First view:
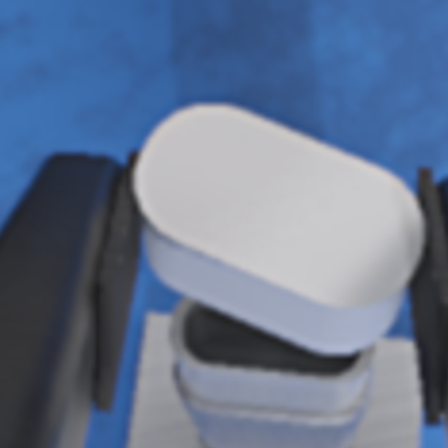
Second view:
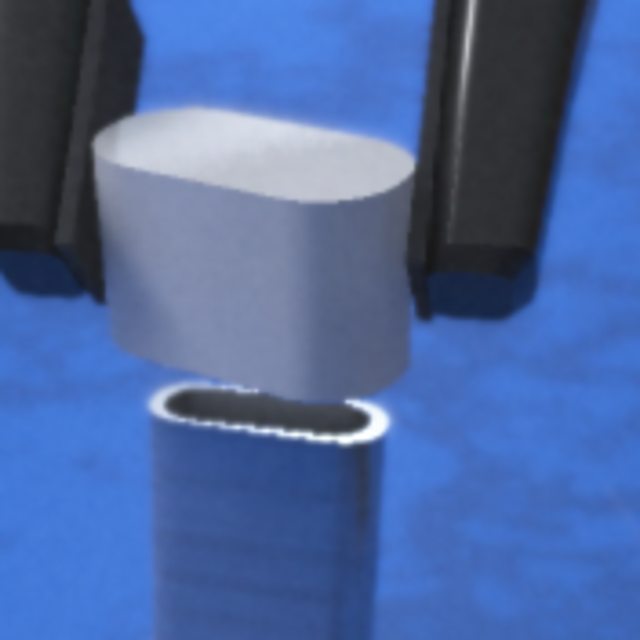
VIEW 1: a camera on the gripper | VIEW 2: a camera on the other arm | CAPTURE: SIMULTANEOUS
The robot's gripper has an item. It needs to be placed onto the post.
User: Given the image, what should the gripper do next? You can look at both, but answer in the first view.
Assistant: Tilt the item's upper end 2° to the left and 5° toward the bottom of the picture, pivoting on its bottom. Twist it 17° anticlockwise, as seen from its upper end. Shift the item 5 mm toward the bottom of the picture. Then push it straight on.
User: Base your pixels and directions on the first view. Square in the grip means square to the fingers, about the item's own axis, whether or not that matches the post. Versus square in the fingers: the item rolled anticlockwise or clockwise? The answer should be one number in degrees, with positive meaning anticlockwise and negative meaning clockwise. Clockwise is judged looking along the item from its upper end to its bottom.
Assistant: -21
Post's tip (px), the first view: [272, 335]
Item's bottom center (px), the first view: [274, 259]
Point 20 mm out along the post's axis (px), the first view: [270, 288]
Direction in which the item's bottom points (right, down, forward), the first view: [-0.09, 0.41, 0.91]
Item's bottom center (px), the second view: [257, 347]
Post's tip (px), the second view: [267, 411]
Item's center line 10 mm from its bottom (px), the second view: [251, 202]
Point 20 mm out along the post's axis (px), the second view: [273, 123]
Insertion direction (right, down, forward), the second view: [-0.01, 0.87, 0.49]
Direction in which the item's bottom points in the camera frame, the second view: [0.04, 0.82, 0.56]
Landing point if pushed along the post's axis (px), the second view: [255, 440]
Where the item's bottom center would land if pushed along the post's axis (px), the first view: [274, 276]
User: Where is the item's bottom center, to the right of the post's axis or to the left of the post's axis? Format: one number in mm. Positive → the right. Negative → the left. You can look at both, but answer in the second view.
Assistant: -1
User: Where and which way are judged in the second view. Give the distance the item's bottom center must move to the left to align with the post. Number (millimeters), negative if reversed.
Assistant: -1
